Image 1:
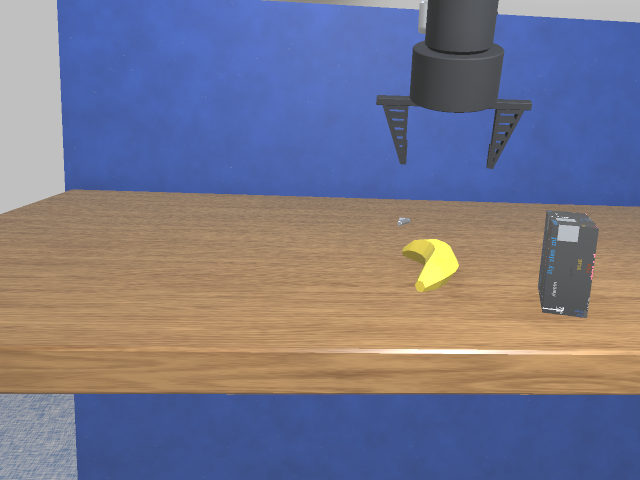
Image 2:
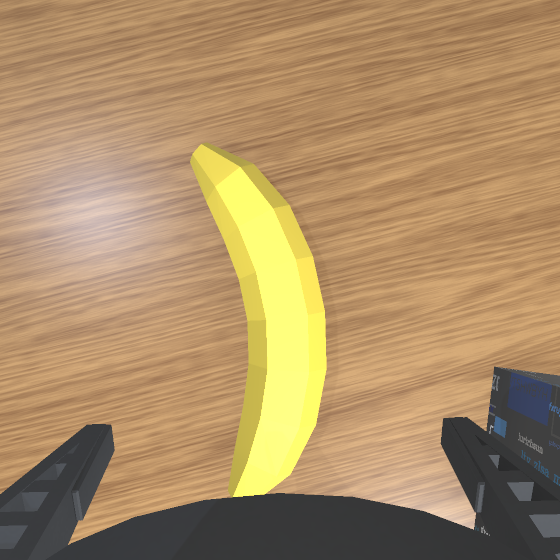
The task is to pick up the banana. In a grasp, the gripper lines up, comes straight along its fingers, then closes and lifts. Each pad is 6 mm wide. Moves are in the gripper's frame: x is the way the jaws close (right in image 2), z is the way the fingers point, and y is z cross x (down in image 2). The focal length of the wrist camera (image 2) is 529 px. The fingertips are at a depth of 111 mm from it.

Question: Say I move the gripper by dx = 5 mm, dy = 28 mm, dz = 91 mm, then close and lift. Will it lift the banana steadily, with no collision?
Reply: Yes.

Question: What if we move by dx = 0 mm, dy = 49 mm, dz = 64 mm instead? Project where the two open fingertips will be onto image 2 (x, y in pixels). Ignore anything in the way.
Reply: (180, 448) and (375, 445)

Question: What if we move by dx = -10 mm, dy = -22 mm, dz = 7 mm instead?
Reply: (65, 329) and (393, 323)

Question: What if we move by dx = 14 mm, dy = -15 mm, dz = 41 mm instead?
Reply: (200, 299) and (451, 295)

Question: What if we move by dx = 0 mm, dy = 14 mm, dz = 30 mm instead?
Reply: (149, 414) and (403, 409)

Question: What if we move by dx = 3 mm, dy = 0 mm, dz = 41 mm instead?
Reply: (164, 351) and (407, 346)
